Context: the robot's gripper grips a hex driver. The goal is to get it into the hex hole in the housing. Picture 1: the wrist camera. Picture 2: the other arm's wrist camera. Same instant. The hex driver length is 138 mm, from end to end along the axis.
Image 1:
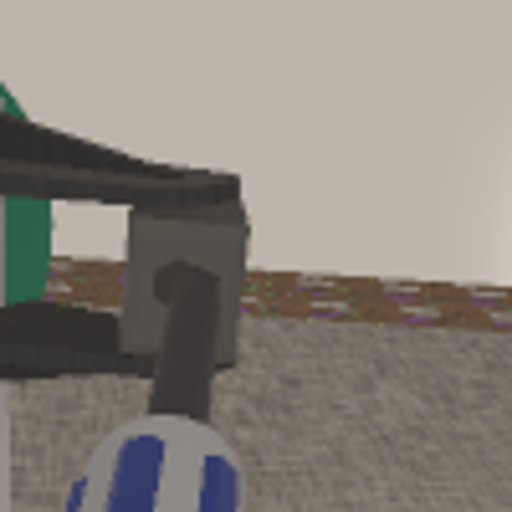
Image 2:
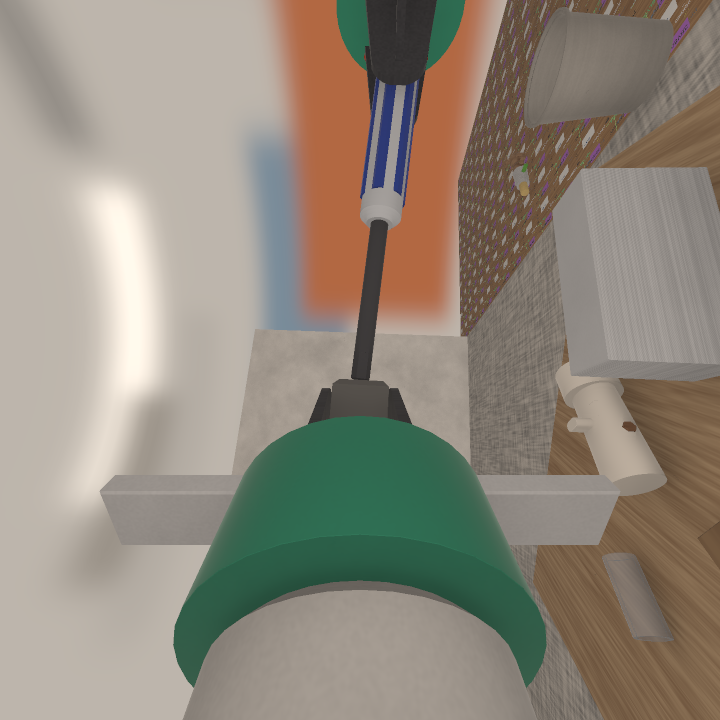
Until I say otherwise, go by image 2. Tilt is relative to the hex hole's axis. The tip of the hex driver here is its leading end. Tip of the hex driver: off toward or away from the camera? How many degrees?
Away, 5°

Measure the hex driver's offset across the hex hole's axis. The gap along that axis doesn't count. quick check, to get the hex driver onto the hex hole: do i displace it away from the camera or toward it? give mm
toward the camera, 2.8 mm

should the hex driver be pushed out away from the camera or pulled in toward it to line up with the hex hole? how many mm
pulled in toward the camera, 2.8 mm

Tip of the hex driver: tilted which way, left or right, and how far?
3° to the left

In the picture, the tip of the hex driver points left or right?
left
